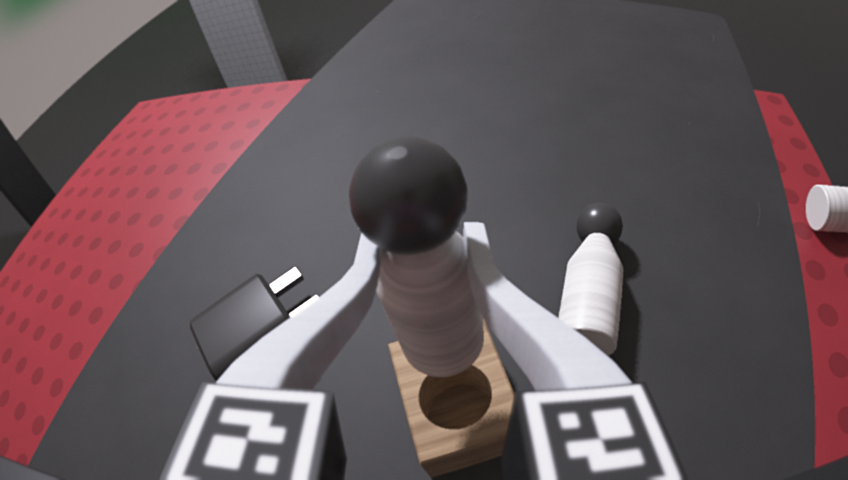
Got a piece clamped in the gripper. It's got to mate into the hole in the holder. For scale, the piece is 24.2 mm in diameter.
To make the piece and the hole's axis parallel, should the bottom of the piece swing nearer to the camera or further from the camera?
nearer
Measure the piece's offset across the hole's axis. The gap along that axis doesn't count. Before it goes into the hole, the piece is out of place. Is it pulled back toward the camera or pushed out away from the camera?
Pushed out
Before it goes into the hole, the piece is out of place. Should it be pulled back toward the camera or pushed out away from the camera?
Pulled back
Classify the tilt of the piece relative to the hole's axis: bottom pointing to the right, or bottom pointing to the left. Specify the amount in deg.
left, 1°
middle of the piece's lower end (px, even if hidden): (442, 338)
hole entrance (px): (455, 394)
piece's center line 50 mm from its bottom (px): (417, 234)
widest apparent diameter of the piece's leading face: 79 px
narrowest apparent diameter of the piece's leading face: 71 px
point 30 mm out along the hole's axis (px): (443, 355)
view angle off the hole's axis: 23°
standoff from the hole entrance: 30 mm
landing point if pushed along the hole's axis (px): (454, 379)
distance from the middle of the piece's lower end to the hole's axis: 6 mm
